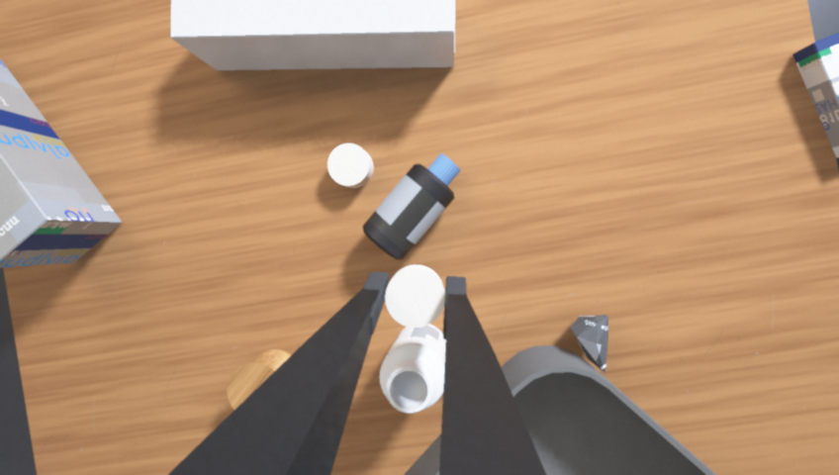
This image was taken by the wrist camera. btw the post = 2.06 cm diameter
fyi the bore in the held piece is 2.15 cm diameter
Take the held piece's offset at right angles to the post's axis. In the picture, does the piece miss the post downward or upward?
It misses upward in the picture.
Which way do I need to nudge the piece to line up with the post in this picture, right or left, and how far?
Left, 3.3 mm
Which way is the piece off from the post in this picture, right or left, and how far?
Right, 3.3 mm
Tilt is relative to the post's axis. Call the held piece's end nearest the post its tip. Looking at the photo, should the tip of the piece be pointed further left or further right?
It should be pointed further right.
